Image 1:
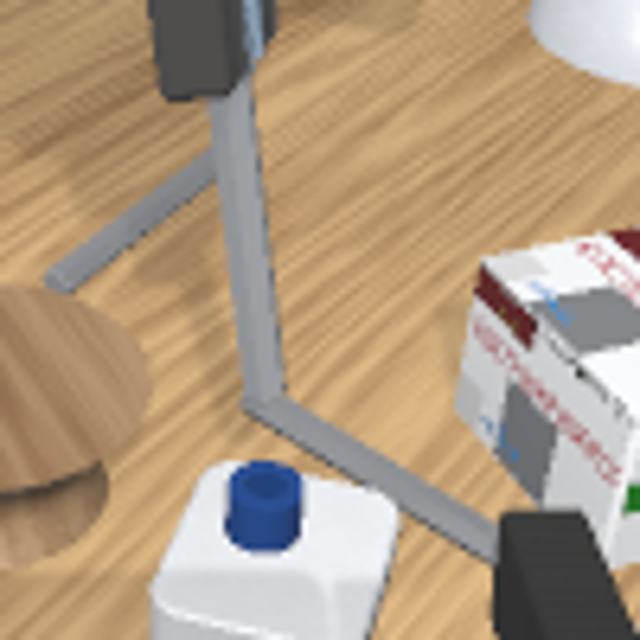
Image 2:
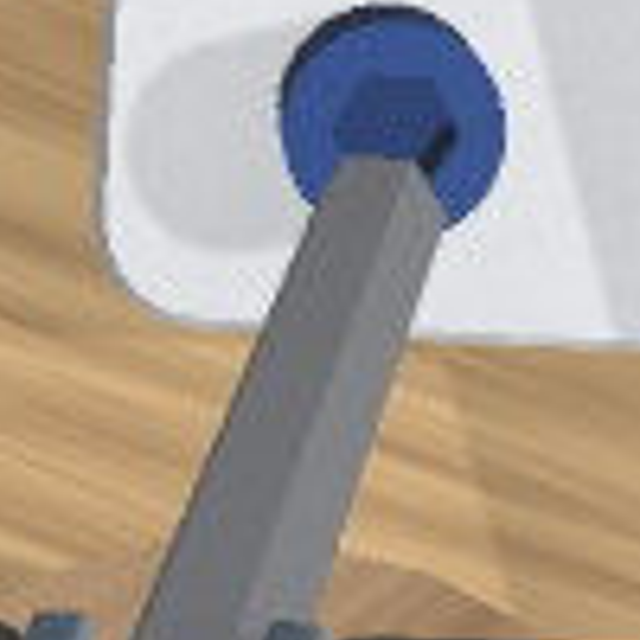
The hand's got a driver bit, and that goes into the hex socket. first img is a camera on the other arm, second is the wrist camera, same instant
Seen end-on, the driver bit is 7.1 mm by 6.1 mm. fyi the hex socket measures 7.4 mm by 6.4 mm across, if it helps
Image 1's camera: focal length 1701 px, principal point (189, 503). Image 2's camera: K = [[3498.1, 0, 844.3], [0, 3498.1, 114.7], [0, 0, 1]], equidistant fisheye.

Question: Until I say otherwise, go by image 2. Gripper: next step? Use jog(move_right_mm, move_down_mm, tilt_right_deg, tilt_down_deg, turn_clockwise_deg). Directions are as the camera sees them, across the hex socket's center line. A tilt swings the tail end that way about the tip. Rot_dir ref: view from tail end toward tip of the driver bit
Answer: jog(1.8, -1.6, 12, -12, 5)
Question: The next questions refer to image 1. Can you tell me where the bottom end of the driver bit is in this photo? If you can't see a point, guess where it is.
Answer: (266, 397)
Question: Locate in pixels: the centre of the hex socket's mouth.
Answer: (266, 485)
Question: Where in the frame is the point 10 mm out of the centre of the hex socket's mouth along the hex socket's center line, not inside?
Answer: (271, 436)
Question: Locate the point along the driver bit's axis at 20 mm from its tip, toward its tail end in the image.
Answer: (251, 275)
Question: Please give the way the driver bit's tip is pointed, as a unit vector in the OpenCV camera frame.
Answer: [0.13, 0.89, 0.44]
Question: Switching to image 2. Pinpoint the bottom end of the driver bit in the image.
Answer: (380, 210)
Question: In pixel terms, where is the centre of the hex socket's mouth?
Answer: (394, 133)
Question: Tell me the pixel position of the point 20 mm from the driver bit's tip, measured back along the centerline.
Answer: (317, 375)
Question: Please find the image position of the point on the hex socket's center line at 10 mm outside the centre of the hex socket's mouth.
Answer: (407, 160)
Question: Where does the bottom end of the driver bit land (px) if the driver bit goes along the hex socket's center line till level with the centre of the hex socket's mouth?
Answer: (362, 162)
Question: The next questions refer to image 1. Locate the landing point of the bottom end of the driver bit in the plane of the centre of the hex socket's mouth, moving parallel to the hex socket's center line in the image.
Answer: (258, 476)
